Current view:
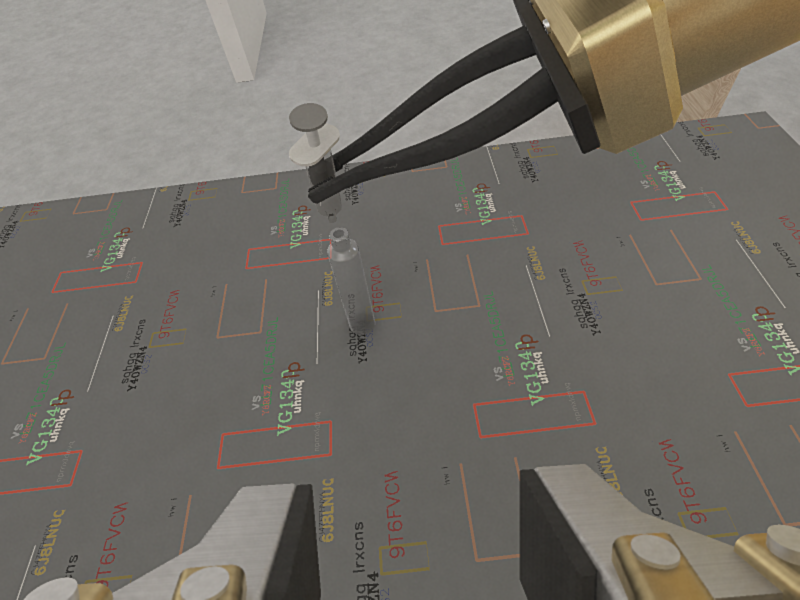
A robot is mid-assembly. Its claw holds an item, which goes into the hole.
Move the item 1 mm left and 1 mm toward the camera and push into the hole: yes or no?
No. That move goes the wrong way. Tilt the item's back end 8 deg away from the camera, pivoting on its tip. Move the item 1 mm right and 1 mm toward the camera. Then slide it straight in.
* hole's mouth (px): (338, 233)
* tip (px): (332, 220)
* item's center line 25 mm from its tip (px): (325, 189)
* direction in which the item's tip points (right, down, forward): [0.03, 0.49, 0.87]
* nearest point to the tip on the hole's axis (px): (335, 220)
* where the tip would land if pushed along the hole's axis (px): (336, 233)
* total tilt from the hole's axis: 8 deg
